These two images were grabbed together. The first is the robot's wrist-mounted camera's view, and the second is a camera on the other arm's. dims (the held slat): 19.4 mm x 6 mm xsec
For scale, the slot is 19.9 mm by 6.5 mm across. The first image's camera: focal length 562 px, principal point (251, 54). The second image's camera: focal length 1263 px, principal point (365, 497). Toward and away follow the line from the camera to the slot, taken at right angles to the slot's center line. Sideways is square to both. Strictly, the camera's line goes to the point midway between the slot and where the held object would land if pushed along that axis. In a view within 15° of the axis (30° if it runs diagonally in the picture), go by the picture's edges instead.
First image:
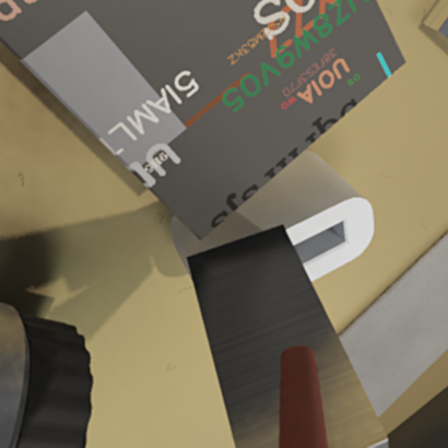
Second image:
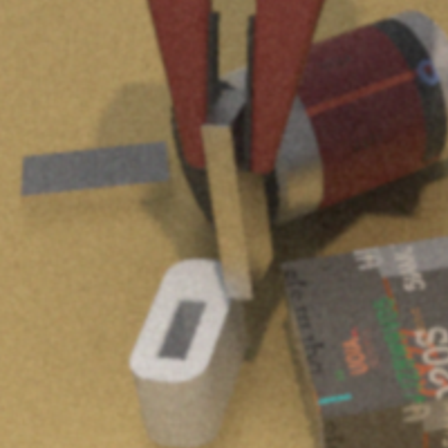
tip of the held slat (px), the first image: (237, 250)
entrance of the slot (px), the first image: (307, 251)
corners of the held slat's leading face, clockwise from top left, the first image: (186, 256), (282, 223), (286, 244), (192, 277)
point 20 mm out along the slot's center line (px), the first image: (362, 319)
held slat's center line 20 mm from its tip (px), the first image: (270, 340)
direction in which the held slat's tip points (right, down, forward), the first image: [-0.29, -0.43, 0.85]
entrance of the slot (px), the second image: (182, 327)
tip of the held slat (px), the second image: (250, 277)
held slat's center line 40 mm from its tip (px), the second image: (228, 112)
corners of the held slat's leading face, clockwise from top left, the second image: (247, 256), (272, 257), (252, 300), (226, 298)
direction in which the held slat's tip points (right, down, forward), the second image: [0.06, 0.77, 0.64]
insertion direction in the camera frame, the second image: [0.03, 0.65, 0.76]
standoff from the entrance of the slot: 2.9 mm
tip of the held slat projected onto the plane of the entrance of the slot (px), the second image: (251, 287)
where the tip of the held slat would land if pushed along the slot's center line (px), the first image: (231, 241)
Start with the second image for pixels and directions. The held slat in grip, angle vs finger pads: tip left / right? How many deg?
right, 5°
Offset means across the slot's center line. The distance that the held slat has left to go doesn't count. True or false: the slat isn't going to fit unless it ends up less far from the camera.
True
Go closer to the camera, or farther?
Closer.
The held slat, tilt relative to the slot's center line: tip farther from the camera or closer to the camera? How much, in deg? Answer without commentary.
closer, 10°
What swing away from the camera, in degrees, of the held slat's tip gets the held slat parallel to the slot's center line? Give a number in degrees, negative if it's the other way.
10
